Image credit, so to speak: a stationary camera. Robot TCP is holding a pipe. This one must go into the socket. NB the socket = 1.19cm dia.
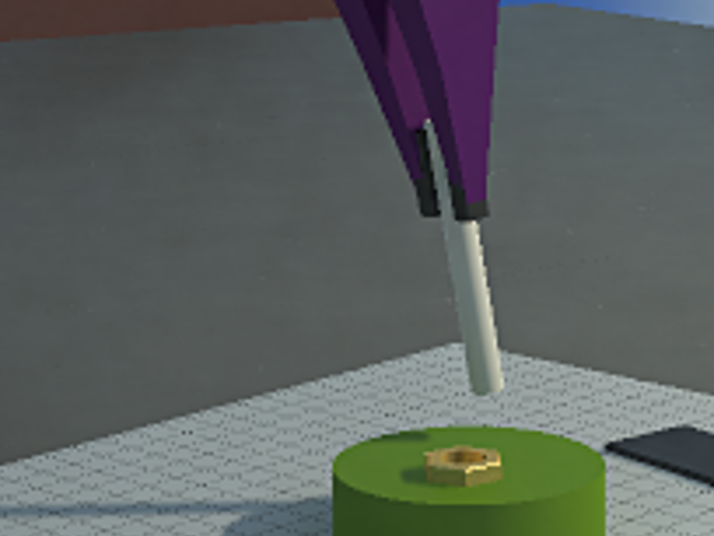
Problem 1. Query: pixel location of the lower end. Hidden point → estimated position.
[488, 389]
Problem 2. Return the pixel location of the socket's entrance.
[463, 457]
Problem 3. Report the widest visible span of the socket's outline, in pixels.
46 px
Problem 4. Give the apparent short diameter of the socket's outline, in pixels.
13 px
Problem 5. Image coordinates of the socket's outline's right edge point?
[486, 457]
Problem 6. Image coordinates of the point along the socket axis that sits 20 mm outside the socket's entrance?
[462, 382]
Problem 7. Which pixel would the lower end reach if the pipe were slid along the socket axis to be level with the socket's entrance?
[488, 419]
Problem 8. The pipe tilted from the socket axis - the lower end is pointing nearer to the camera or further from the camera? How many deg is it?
Further, 2 degrees
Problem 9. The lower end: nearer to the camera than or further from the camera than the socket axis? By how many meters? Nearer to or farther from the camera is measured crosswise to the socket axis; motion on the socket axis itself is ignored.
Unclear from this view: probably between 0.031 m further and 0.045 m further. I'd look again from closer, or from another side.
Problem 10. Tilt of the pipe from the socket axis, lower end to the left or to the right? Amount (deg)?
Right, 9 degrees
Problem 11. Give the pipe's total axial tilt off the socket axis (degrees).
9 degrees
